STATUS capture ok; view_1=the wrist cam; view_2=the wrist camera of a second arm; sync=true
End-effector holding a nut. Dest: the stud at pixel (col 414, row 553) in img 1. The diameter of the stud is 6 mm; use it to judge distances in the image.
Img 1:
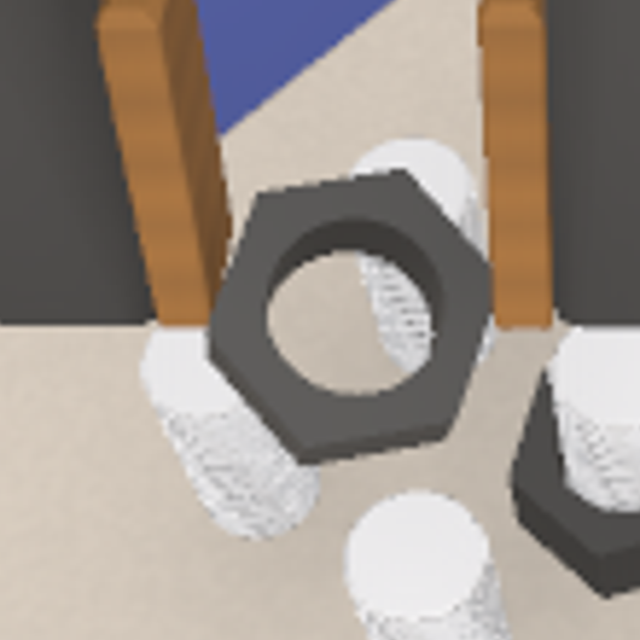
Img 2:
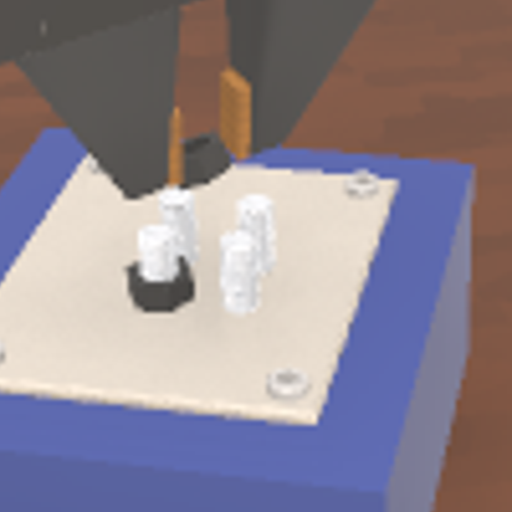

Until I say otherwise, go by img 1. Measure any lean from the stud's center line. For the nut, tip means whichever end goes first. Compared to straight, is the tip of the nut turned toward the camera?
No
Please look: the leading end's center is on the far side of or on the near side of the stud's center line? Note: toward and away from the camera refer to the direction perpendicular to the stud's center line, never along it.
far side
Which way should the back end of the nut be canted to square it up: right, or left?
It should be canted left.
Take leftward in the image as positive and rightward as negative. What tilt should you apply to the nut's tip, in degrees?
-6°
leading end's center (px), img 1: [348, 334]
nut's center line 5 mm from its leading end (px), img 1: [355, 306]
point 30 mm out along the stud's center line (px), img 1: [267, 93]
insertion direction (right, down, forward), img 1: [0.06, 0.55, 0.83]
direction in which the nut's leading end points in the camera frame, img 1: [-0.17, 0.26, 0.95]
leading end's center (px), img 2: [204, 174]
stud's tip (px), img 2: [176, 196]
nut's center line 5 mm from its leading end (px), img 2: [191, 147]
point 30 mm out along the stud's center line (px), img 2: [164, 29]
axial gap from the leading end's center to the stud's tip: 6.4 mm
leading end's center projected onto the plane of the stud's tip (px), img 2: [206, 208]
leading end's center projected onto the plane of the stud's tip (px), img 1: [373, 413]
